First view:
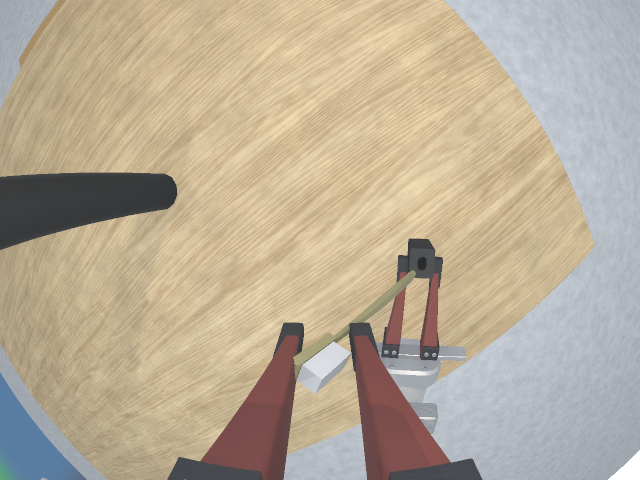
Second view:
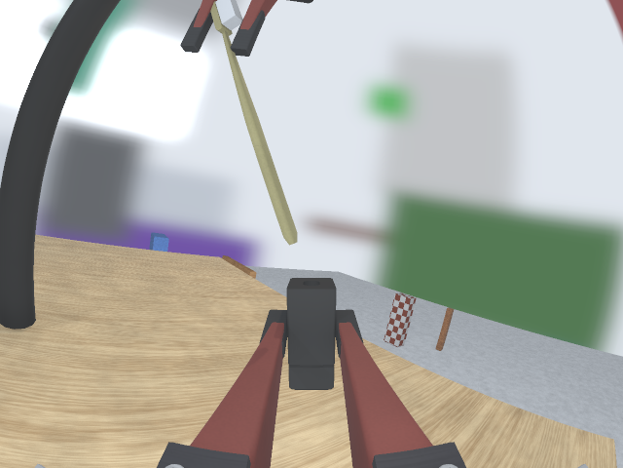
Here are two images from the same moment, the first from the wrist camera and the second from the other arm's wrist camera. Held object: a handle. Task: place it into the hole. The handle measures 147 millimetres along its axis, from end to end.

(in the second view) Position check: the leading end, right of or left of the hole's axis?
Left

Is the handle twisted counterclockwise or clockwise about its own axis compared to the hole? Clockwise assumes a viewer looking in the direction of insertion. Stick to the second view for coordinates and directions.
Clockwise

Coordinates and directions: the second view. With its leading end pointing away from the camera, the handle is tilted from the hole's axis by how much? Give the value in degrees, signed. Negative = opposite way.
-1

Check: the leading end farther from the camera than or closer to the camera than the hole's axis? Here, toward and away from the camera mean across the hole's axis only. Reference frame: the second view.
Closer

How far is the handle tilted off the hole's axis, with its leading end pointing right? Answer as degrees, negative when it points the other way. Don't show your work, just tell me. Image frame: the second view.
+19

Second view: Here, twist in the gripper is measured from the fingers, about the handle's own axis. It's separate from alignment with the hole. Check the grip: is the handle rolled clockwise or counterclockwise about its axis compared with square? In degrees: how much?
Clockwise, 20°

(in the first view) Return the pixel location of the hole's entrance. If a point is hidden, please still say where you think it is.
(421, 263)

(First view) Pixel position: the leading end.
(413, 274)

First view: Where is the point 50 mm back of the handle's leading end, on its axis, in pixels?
(390, 294)

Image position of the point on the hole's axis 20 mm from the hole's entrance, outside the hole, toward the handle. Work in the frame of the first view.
(423, 270)

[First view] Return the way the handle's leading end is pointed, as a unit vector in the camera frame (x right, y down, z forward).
[0.56, -0.14, 0.81]

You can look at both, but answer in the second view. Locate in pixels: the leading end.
(293, 243)

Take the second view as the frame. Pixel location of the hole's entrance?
(311, 283)

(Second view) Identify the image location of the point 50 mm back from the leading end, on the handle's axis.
(258, 141)

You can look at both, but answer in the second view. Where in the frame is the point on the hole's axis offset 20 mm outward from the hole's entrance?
(311, 240)

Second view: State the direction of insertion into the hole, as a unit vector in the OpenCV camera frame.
[0.00, 1.00, 0.03]

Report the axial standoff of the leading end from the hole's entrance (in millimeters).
18.7 mm

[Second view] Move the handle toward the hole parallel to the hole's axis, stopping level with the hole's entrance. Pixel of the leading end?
(293, 284)

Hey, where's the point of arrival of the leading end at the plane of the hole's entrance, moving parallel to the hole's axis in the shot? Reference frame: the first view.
(412, 268)
